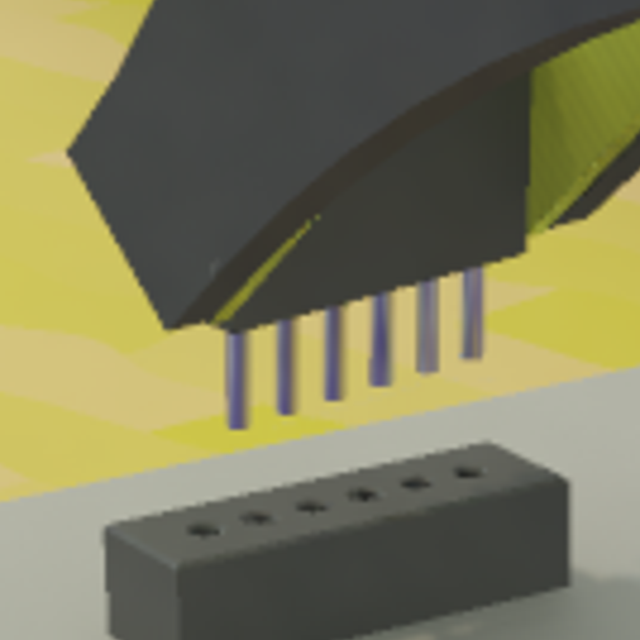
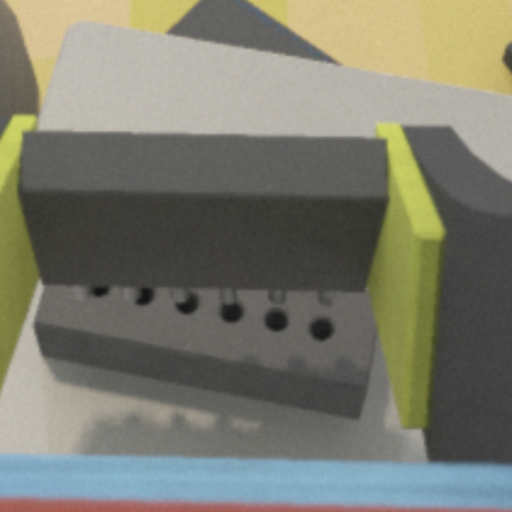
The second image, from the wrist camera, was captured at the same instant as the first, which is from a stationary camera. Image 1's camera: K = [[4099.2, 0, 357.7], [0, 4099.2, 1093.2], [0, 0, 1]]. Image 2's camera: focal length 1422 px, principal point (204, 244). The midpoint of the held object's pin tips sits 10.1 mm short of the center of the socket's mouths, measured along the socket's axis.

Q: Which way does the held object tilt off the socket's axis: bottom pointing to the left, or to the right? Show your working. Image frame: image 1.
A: Bottom at (357, 390)
10 mm back along its center line: (358, 269)
If it were straight, that would be at (355, 268)
The difference has a component of 3.7 px to the right
At about 12.6 px/mm, that's 3.7 / 12.6 = 0.3 mm
Its rear end leans asin(0.3 / 10) = 2° that way, so its bottom points to the left
Answer: Left

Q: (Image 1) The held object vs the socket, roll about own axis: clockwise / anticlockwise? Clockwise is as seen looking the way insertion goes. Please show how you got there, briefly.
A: Across its bottom, its midline runs from (231, 427) to (477, 355)
Matched to the socket, that would run from (213, 418) to (496, 363)
So it's rolled about 11° anticlockwise
Answer: Anticlockwise

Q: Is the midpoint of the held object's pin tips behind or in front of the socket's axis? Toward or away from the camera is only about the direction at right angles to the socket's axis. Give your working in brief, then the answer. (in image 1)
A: Image 1: bottom at (357, 390), socket at (339, 499)
Image 2: bottom at (204, 294), socket at (209, 307)
Let g be the gap along the axis, d the offset away from image 1's camera, and s the offset to the right in image 1
s ≈ 1.7 mm
In image 1 it looks 8.7 mm out along the axis: 0.95 g + 0.33 d = 8.7
In image 2 it looks -0.5 mm across the axis (right is positive): 0.69 d + 0.73 s = -0.5
Solving: g = 10.0 mm, d = -2.5 mm
Answer: In front

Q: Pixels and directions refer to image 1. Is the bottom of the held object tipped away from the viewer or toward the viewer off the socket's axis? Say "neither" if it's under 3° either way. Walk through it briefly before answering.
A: Bottom at (357, 390)
10 mm back along its center line: (358, 269)
If it were straight, that would be at (355, 268)
The difference has a component of 0.9 px toward the viewer
At about 3.52 px/mm, that's 0.9 / 3.52 = 0.3 mm
Its rear end leans asin(0.3 / 10) = 2° that way, so its bottom points away from the viewer
Answer: neither
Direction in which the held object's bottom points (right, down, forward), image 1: [-0.01, 0.88, 0.48]
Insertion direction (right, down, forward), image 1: [0.02, 0.89, 0.46]
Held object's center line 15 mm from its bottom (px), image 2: (204, 234)
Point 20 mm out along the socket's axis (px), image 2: (209, 225)
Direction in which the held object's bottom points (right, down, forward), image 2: [0.00, 0.41, 0.91]
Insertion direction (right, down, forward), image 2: [0.00, 0.44, 0.90]
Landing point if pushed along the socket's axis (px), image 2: (204, 332)
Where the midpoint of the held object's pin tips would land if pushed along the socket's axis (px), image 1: (360, 509)
